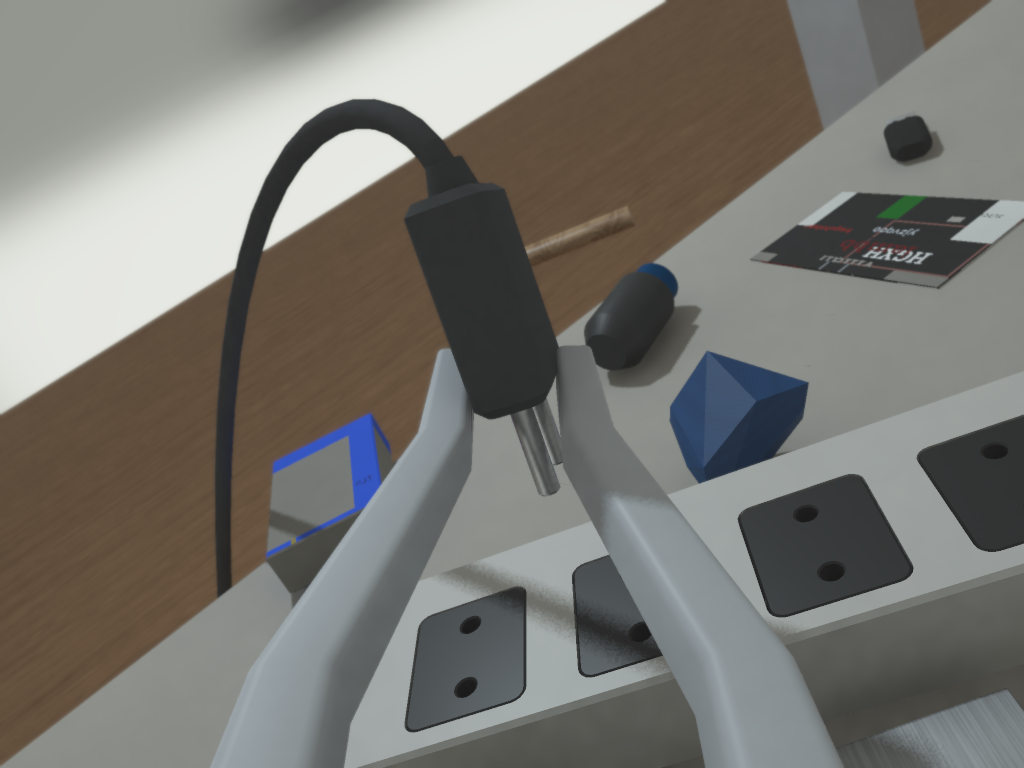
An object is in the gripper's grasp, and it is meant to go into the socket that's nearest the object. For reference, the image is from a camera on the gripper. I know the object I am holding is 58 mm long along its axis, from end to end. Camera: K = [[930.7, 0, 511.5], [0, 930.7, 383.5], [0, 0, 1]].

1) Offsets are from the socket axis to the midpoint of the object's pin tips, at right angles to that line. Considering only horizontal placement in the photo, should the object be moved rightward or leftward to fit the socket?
It should be moved rightward.
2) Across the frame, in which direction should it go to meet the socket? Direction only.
right
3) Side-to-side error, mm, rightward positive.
-4 mm
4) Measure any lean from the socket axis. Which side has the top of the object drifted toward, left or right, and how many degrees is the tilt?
Right, 7°
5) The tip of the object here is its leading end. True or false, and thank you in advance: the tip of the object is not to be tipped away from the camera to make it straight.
False
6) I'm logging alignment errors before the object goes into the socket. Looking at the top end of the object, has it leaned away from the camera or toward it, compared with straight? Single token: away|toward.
away
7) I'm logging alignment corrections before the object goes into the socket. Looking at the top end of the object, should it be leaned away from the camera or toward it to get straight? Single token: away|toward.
toward
